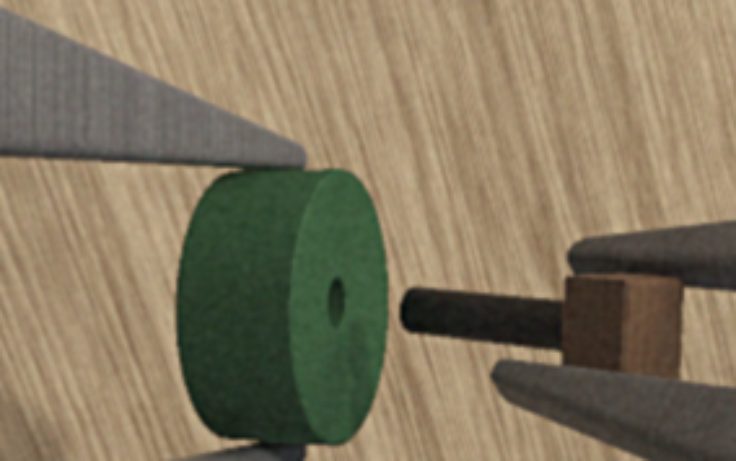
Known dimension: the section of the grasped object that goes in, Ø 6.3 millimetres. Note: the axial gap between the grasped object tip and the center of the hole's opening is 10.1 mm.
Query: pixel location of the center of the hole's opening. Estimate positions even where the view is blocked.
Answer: [337, 303]
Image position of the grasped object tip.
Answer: [414, 310]
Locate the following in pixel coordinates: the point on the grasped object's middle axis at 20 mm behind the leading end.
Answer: [542, 323]
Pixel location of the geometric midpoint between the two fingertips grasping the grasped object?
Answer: [539, 316]
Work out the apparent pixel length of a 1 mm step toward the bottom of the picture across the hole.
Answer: 7.6
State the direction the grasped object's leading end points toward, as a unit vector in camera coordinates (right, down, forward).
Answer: [-0.72, -0.04, 0.69]
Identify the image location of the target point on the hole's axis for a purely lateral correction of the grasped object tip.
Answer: [410, 305]
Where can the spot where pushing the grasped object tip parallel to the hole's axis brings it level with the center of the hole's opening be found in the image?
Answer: [341, 308]
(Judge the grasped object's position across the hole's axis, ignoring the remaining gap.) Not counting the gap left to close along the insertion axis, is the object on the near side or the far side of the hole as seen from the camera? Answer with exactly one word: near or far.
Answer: far
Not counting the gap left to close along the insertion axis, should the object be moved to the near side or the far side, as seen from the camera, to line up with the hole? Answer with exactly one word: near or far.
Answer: near
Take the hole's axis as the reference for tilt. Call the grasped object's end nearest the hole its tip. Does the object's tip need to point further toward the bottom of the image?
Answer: Yes
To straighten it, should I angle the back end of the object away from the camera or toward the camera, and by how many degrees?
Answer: Away from the camera, 21 degrees
